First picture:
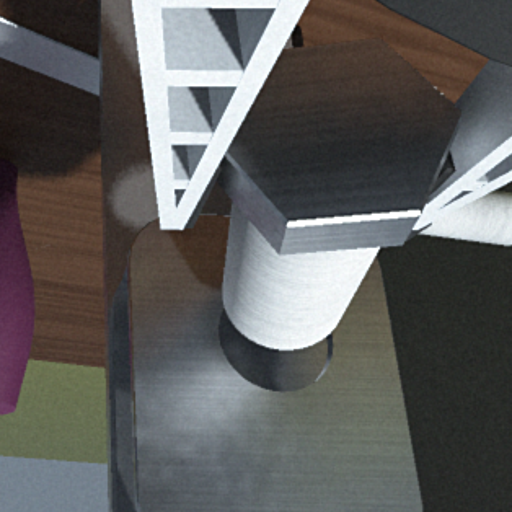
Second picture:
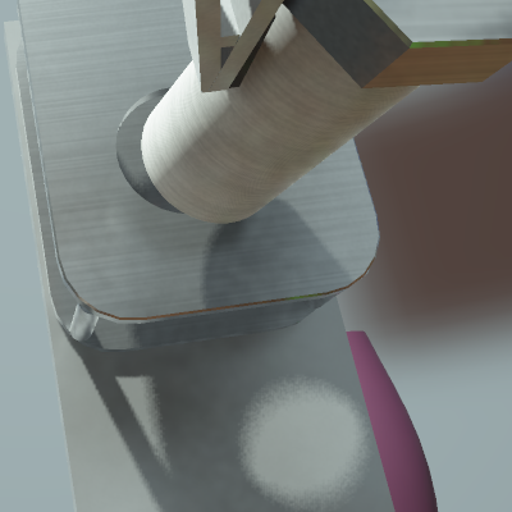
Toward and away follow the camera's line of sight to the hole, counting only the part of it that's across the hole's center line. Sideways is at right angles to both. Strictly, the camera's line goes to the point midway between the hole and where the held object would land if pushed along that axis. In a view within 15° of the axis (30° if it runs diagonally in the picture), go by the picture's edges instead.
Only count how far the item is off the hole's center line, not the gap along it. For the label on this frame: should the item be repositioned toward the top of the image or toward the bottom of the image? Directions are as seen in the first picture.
Bottom
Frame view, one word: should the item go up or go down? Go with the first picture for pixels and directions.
down
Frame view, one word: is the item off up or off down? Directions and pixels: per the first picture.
up
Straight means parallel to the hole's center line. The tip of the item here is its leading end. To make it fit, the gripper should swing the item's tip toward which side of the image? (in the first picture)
Left
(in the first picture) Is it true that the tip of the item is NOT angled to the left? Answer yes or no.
yes
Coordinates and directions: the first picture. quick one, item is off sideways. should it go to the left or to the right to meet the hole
to the right
